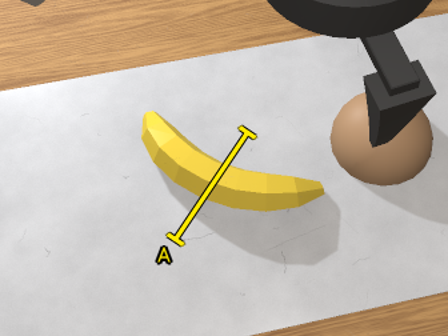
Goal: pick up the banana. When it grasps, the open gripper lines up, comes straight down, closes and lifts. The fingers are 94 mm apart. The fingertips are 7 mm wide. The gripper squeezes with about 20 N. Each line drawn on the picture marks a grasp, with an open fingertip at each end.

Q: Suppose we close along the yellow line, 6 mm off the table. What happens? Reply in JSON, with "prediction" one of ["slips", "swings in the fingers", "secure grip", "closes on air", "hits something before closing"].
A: {"prediction": "secure grip"}
